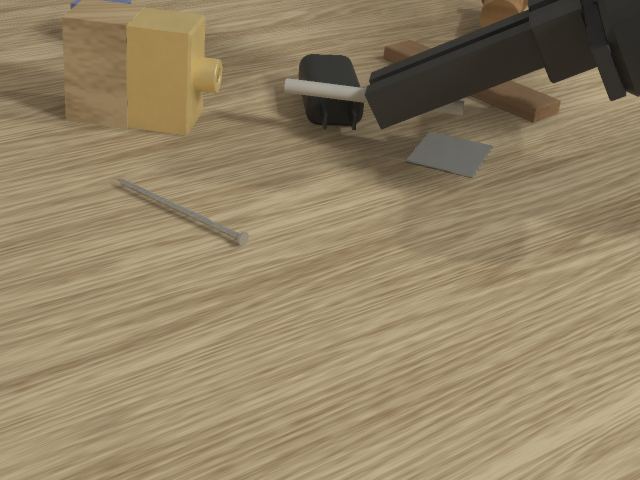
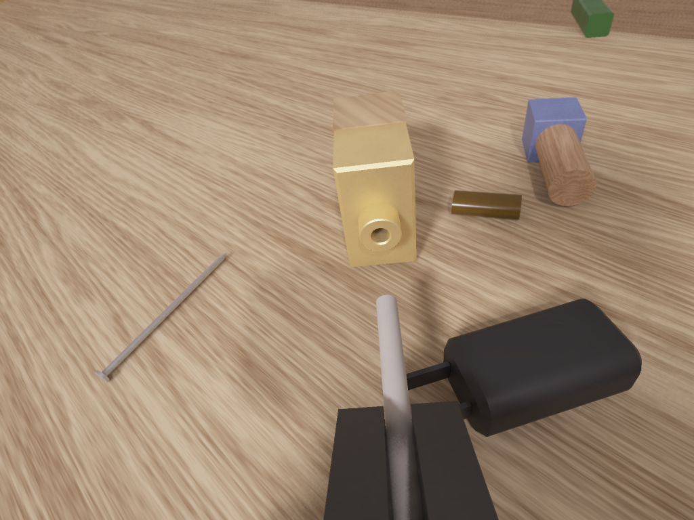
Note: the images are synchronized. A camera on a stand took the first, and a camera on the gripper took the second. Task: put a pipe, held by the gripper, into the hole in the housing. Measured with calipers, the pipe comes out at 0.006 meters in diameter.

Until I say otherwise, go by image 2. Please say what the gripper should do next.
It's lined up and straight, so slide it straight in.
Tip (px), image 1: (285, 85)
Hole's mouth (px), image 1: (218, 76)
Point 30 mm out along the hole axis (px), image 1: (287, 85)
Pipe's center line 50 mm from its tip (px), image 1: (402, 100)
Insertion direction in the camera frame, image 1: [-0.99, -0.14, 0.09]
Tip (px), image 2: (386, 301)
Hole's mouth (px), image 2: (380, 236)
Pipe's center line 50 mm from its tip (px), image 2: (405, 488)
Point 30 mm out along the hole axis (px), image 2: (387, 304)
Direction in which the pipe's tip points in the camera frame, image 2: [-0.01, -0.69, 0.73]
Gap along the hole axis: 29.1 mm
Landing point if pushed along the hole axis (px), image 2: (379, 236)
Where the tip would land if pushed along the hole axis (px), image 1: (218, 76)
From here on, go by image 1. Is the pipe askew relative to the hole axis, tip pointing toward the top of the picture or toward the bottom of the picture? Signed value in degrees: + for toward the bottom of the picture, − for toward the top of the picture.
0.1
